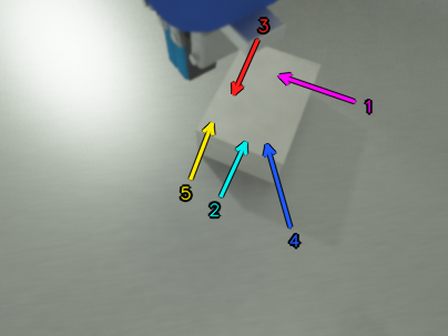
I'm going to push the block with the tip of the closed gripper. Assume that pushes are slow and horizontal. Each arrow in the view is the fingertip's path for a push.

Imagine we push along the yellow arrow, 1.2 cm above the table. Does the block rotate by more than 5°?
Yes.
